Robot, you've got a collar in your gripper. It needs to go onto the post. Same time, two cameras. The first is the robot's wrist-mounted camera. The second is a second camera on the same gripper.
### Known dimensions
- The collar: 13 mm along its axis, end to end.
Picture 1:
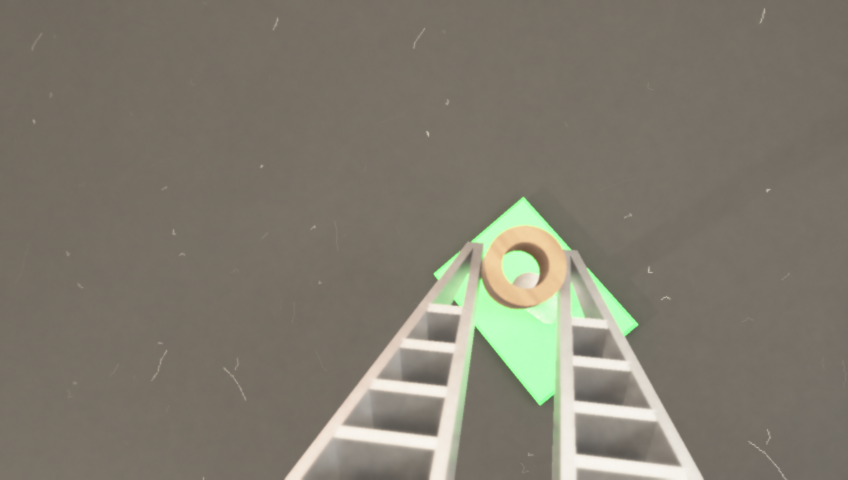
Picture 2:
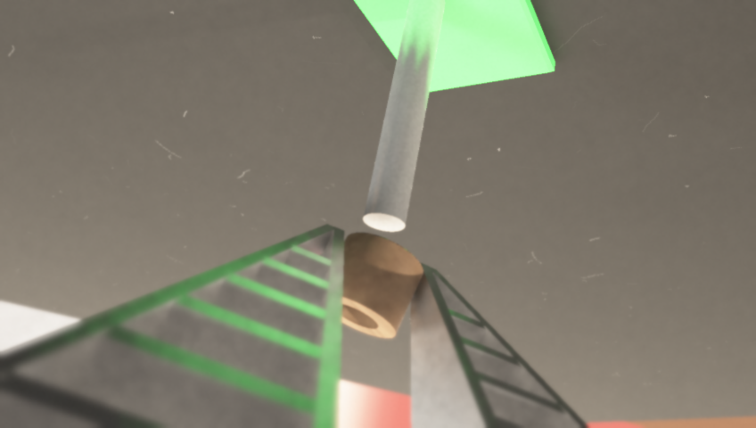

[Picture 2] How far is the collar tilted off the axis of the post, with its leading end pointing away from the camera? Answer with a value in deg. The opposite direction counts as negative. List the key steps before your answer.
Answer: If it were straight, the collar would be seen about 71° from end-on
It's seen about 68° from end-on
Its tail end leans 71 - 68 = 3° nearer to the camera, so its leading end points further from the camera
Answer: 3
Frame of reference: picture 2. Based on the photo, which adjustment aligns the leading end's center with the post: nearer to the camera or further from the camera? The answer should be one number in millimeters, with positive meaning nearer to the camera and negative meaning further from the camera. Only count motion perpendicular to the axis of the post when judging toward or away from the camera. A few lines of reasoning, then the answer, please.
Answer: Leading end at [384, 255], post at [383, 222]
Gap along the axis ≈ 5.3 mm
Pushed straight on, it lands at [389, 230]
Its miss has a component of 6.7 px further from the camera
Scale that way ≈ 1.92 px/mm
Offset = 6.7 / 1.92 = 3.5 mm
Answer: 3.5
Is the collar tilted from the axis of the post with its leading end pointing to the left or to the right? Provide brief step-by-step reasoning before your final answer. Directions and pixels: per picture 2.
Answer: Leading end at [384, 255]
10 mm back along its center line: [363, 299]
If it were straight, that would be at [375, 304]
The difference has a component of 12.8 px to the left
At about 5.32 px/mm, that's 12.8 / 5.32 = 2.4 mm
Its tail end leans asin(2.4 / 10) = 14° that way, so its leading end points to the right
Answer: Right
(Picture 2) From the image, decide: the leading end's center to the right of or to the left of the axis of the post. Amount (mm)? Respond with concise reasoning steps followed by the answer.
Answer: Leading end at [384, 255], post at [383, 222]
Gap along the axis ≈ 5.3 mm
Pushed straight on, it lands at [389, 230]
Its miss has a component of 6.8 px to the right
Scale that way ≈ 5.11 px/mm
Offset = 6.8 / 5.11 = 1.3 mm
Answer: 1.3 mm right
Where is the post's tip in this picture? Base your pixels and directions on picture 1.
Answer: [528, 289]
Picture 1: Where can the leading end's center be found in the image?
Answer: [517, 272]
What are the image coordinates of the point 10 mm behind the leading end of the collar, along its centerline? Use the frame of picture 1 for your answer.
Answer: [523, 267]
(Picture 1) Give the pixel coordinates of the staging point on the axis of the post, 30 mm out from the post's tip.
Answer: [510, 272]
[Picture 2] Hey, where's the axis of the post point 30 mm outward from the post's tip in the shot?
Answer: [353, 379]
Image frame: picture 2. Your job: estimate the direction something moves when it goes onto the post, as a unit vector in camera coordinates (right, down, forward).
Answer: [0.18, -0.90, 0.39]
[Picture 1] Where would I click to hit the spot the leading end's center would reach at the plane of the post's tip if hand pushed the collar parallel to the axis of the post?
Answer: [520, 275]
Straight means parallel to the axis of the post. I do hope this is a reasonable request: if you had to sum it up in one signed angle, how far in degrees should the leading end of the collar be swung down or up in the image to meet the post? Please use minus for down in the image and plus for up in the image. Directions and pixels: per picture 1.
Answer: -2°
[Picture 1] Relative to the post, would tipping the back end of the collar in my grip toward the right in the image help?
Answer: No
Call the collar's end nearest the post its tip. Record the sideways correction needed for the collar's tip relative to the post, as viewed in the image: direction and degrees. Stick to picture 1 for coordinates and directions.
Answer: Right, 14°
